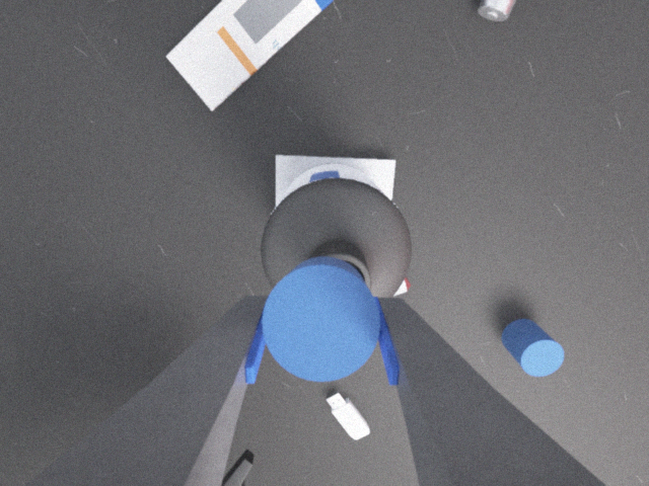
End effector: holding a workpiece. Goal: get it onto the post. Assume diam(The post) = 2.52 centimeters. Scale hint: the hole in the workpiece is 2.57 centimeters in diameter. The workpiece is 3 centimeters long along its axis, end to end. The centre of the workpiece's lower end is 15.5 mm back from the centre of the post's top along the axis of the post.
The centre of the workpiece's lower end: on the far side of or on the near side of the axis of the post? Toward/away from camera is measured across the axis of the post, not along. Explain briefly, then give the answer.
Leading end at [324, 300], post at [338, 284]
Gap along the axis ≈ 15.5 mm
Pushed straight on, it lands at [324, 282]
Its miss has a component of 2.8 px to the near side
Scale that way ≈ 2.4 px/mm
Offset = 2.8 / 2.4 = 1.2 mm
=> near side

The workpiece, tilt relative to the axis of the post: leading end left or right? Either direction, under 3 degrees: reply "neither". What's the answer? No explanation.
neither

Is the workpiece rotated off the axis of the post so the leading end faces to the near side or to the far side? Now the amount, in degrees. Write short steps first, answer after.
If it were straight, the workpiece would be seen about 26° from end-on
It's seen about 11° from end-on
Its back end leans 26 - 11 = 15° to the near side, so its leading end points to the far side
=> 15 degrees to the far side

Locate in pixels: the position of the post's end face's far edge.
[339, 312]

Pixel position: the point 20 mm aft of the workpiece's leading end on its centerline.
[322, 314]

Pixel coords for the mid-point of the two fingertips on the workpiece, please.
[323, 302]

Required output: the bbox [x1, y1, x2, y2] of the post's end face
[307, 255, 370, 312]

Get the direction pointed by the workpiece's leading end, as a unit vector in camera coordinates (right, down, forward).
[0.03, -0.03, 1.00]

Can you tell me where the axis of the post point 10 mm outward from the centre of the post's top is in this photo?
[339, 296]

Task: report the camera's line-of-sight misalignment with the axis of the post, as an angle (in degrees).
24

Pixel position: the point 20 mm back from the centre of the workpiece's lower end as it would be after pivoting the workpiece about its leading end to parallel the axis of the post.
[324, 332]

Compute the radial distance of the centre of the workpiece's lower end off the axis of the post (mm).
5.6
